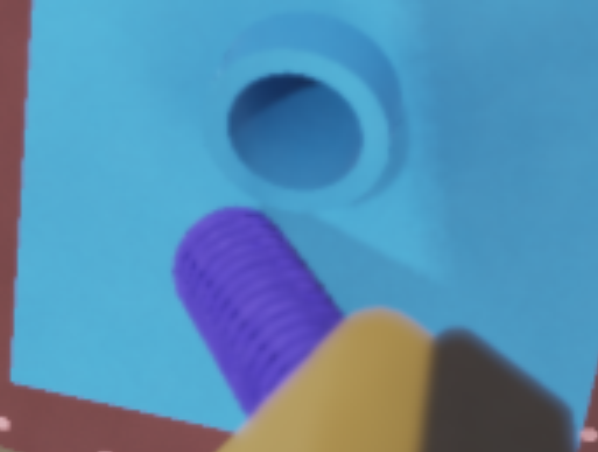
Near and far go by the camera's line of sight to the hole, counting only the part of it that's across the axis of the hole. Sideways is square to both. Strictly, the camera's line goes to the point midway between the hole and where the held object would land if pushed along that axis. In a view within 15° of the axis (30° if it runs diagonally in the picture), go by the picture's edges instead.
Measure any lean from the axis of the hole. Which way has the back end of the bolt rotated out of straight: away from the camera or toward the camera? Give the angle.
Toward the camera, 24.6°
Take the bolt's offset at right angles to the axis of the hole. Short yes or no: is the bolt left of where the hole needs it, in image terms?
Yes
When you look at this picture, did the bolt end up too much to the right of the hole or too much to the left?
left
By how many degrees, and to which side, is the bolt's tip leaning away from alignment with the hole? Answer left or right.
24.1 degrees, left
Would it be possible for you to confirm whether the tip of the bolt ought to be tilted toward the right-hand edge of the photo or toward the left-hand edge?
It ought to be tilted toward the right-hand edge.
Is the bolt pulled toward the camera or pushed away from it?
pushed
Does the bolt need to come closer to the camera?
Yes.
